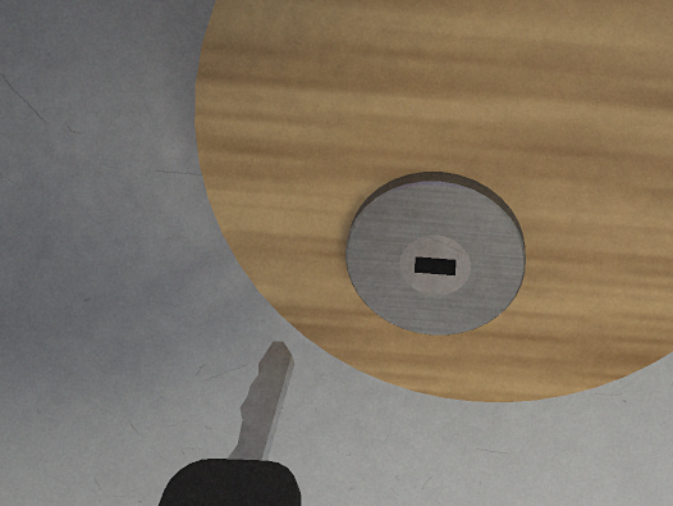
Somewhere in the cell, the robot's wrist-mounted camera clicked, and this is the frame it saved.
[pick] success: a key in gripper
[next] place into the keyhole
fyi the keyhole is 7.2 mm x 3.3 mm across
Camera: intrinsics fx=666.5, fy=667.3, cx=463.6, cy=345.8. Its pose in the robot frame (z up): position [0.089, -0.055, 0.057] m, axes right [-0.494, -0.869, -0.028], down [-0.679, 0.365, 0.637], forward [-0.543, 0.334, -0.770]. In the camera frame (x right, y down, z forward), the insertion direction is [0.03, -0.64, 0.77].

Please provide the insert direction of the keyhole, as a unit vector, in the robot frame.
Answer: [0.00, 0.00, -1.00]
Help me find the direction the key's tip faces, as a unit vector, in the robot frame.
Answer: [0.14, -0.11, -0.98]
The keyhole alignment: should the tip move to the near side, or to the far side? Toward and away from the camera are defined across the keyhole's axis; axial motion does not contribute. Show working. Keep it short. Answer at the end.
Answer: Tip at (279, 346), keyhole at (435, 266)
Gap along the axis ≈ 3.7 mm
Pushed straight in, it lands at (284, 333)
Its miss has a component of 103.8 px to the far side
Scale that way ≈ 4.38 px/mm
Offset = 103.8 / 4.38 = 23.7 mm
So: Near side
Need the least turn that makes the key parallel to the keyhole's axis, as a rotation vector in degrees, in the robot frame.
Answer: [6, 8, 0]
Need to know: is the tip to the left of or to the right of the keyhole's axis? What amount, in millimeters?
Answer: Left, 23.1 mm
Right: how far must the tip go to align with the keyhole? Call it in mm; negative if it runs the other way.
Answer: 23.1
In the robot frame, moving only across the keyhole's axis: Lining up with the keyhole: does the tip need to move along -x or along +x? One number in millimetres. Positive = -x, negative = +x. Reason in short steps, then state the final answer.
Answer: Move right ≈ 23.1 mm, along [-0.73, -0.68, 0.00]
Move to the far side ≈ -23.7 mm, along [-0.68, 0.73, 0.00]
x: 23.1 × -0.73 + -23.7 × -0.68 = -0.7 mm
So: 0.7
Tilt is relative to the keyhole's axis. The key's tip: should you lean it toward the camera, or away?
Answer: away
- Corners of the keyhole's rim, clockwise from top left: (415, 256), (456, 259), (455, 275), (414, 272)
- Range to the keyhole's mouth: 11.7 cm
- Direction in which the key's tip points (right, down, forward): [0.05, -0.76, 0.65]
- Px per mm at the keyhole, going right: 5.7
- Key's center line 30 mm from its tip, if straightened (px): (231, 472)
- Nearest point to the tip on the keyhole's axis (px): (434, 277)
